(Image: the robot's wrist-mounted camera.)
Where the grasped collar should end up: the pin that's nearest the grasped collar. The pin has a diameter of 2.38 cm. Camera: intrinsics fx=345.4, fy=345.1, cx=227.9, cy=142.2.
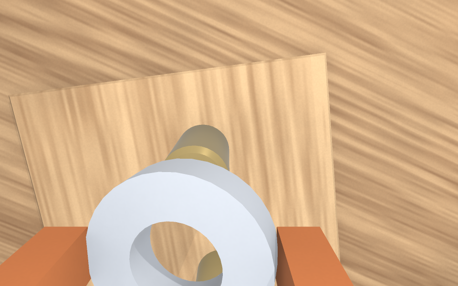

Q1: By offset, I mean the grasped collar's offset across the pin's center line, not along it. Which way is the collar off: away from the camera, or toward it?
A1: away
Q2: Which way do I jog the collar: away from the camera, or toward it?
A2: toward
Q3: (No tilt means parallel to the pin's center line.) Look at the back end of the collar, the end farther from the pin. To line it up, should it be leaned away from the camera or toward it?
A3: Toward it
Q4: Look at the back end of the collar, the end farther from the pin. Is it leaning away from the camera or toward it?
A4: Away
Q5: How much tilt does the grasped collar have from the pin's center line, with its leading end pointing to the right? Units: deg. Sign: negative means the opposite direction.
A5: 12
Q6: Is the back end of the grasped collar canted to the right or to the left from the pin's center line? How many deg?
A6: 12 degrees left
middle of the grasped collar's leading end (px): (190, 242)
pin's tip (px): (193, 181)
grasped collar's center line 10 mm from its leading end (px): (179, 260)
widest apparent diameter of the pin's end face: 60 px
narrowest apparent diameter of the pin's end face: 56 px
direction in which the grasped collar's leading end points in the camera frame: [0.21, -0.21, 0.95]
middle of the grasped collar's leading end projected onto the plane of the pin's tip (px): (194, 223)
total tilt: 12 degrees
